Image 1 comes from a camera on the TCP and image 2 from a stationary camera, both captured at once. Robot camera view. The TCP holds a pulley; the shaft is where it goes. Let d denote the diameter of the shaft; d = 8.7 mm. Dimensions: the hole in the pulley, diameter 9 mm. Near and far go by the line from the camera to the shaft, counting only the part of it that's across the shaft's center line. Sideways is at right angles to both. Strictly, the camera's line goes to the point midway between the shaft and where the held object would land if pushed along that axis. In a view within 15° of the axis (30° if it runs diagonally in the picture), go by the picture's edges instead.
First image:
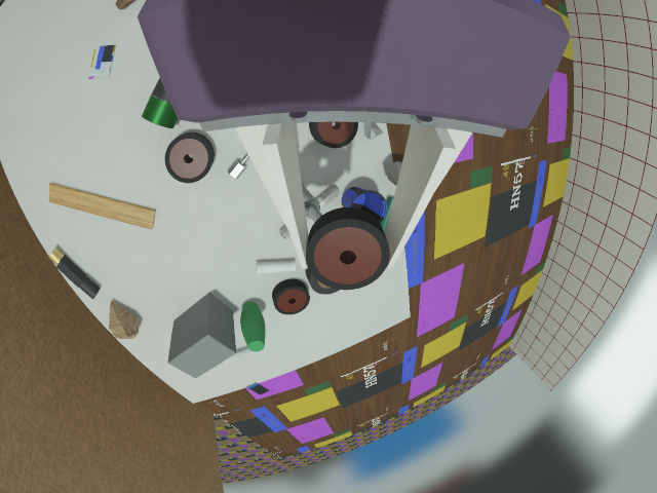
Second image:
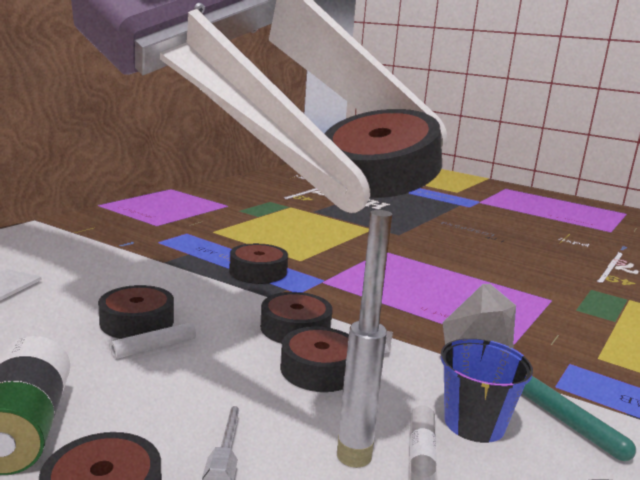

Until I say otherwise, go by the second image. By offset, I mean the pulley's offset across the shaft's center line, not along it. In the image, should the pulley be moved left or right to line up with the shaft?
Right
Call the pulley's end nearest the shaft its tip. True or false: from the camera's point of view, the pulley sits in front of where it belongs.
False
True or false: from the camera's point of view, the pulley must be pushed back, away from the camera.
False
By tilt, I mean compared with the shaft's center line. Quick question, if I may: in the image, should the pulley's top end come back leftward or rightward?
It should come back 11° rightward.
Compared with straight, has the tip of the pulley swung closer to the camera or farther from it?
farther
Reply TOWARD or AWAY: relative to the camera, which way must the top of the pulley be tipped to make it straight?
AWAY
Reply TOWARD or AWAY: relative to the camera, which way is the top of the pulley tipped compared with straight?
TOWARD
